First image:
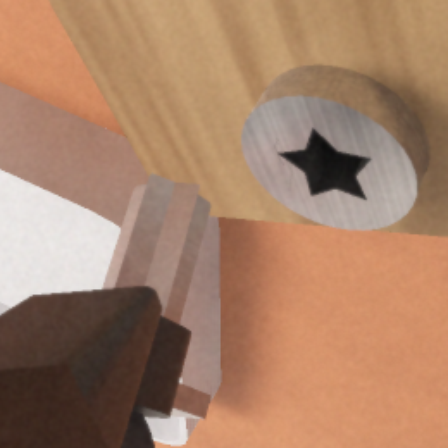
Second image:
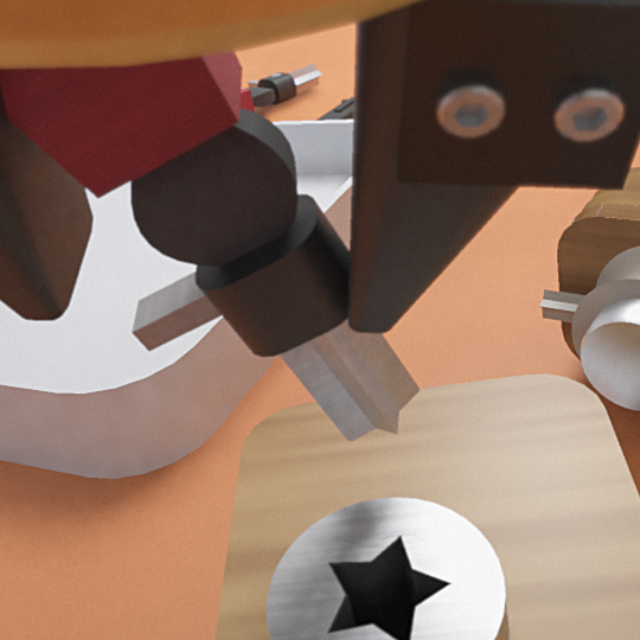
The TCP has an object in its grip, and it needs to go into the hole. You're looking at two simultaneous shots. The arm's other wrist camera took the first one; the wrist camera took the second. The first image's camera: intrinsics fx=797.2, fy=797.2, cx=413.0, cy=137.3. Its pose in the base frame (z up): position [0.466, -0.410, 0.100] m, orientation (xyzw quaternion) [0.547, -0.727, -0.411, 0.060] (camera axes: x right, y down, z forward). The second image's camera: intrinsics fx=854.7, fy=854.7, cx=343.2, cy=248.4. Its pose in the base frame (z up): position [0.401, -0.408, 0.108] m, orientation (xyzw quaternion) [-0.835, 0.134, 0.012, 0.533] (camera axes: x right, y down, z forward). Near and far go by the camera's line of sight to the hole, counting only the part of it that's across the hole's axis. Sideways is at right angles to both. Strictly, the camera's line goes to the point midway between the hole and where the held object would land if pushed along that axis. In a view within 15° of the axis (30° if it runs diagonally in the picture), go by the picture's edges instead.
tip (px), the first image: [174, 189]
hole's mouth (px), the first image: [327, 168]
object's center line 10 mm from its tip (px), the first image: [154, 256]
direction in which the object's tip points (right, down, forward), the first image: [0.13, -0.88, 0.46]
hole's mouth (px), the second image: [383, 590]
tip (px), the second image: [380, 409]
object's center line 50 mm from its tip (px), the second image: [140, 86]
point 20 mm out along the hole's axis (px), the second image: [354, 459]
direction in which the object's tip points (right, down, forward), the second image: [0.48, 0.71, 0.51]
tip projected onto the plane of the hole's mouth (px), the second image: [388, 453]
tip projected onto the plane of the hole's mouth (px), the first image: [199, 152]
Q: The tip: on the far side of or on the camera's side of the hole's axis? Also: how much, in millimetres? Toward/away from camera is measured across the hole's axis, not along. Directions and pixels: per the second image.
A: far side, 20.2 mm
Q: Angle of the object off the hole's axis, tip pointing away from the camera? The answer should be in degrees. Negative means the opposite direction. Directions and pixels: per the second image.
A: 2
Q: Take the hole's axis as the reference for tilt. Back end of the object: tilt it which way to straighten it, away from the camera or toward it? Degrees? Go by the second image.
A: Away from the camera, 2°
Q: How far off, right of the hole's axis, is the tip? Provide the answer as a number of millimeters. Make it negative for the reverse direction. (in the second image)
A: 3.9
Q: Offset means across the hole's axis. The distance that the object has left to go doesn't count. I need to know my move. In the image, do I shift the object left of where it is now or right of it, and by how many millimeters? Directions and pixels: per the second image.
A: Left of it, 3.9 mm
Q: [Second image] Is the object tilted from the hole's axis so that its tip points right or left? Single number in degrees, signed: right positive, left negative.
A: 20
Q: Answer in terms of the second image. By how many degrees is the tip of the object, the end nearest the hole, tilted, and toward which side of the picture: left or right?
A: 20° to the right
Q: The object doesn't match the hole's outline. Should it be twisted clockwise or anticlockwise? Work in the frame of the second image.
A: clockwise
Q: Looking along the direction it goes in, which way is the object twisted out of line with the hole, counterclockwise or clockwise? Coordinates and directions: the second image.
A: It's twisted 3° counterclockwise out of line.
